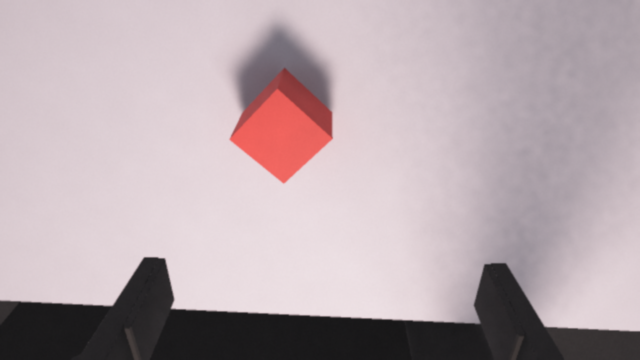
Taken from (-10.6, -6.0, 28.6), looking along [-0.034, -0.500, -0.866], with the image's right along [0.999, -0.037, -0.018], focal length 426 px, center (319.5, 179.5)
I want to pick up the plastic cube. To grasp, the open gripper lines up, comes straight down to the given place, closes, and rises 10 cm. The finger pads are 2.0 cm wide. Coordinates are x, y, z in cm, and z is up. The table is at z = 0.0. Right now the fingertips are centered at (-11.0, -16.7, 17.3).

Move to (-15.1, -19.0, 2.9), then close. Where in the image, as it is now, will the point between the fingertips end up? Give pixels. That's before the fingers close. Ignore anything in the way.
(266, 157)

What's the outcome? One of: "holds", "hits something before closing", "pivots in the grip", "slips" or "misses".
slips
